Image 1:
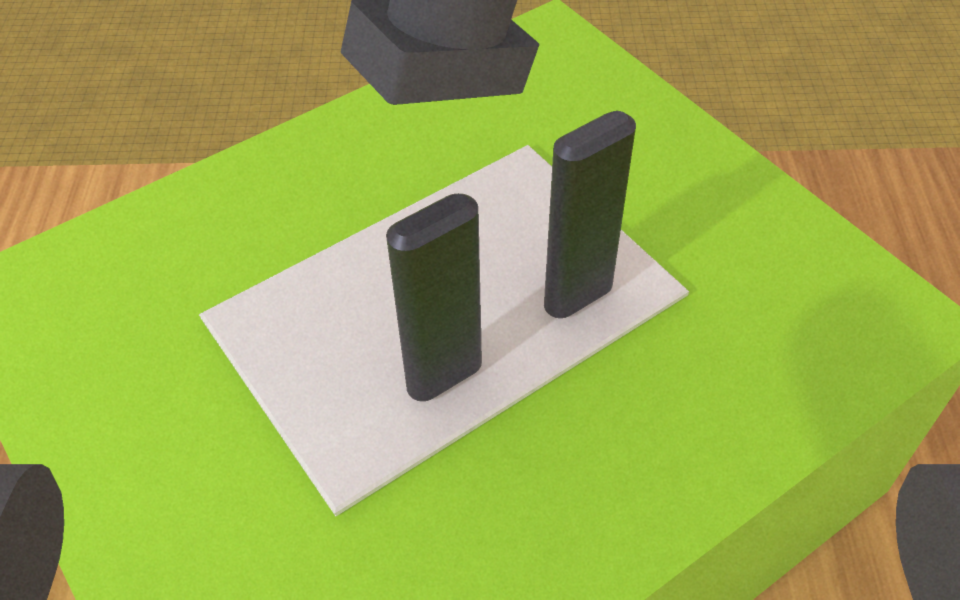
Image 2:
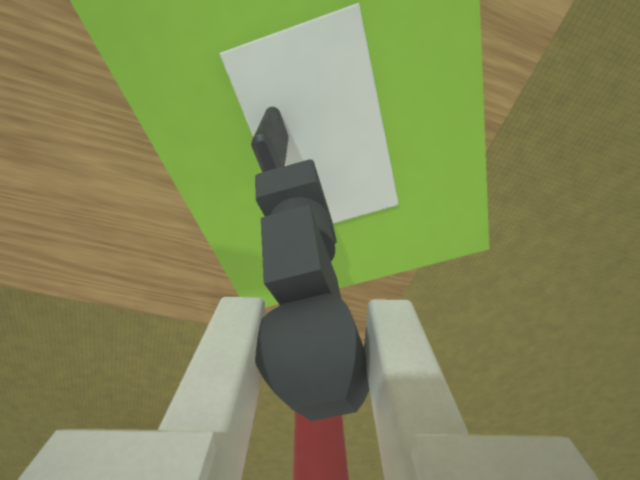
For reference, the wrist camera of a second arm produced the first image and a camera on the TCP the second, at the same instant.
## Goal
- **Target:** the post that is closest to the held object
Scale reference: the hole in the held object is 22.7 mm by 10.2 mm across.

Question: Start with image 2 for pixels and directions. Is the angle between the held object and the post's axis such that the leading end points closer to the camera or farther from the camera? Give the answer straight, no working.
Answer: Closer
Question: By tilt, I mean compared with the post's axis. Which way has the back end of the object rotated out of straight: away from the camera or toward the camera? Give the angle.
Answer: Away from the camera, 18.7°
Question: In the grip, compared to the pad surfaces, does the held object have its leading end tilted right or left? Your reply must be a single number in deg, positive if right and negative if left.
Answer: -8.7
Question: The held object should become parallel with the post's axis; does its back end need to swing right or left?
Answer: Left
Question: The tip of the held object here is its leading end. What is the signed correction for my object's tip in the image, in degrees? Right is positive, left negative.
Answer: 9.6°
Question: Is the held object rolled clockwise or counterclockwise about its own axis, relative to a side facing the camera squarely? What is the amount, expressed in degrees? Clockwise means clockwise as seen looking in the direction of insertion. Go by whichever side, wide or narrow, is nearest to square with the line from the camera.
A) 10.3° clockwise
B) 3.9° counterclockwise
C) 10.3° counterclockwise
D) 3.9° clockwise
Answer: C
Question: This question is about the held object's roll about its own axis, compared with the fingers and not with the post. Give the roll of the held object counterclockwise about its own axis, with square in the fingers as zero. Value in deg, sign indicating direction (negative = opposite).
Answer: 13.9
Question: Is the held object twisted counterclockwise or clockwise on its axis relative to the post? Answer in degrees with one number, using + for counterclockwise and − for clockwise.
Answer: -2.0
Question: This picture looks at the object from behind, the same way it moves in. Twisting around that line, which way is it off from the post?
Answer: Clockwise.
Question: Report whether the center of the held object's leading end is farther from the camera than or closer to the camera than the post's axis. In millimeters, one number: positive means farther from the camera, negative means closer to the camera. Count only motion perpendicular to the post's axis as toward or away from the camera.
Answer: 2.9
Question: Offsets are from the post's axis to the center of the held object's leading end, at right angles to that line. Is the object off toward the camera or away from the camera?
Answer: away from the camera
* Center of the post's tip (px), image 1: [432, 214]
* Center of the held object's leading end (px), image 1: [433, 73]
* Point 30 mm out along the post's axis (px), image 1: [423, 99]
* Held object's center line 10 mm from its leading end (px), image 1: [447, 25]
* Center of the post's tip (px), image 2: [267, 161]
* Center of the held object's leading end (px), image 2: [297, 200]
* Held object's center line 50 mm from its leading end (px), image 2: [316, 340]
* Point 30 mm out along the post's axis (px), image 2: [259, 192]
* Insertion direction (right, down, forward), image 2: [-0.04, -0.53, 0.85]
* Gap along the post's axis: 25.3 mm
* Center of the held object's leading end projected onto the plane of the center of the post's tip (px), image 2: [298, 173]
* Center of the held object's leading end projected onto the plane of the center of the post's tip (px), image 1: [439, 169]
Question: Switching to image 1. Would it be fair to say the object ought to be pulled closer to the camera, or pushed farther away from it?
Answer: pulled
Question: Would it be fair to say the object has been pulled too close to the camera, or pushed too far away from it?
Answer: pushed
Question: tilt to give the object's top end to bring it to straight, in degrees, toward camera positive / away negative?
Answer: +11.1°
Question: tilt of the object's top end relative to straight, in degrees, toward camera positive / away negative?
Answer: -11.1°
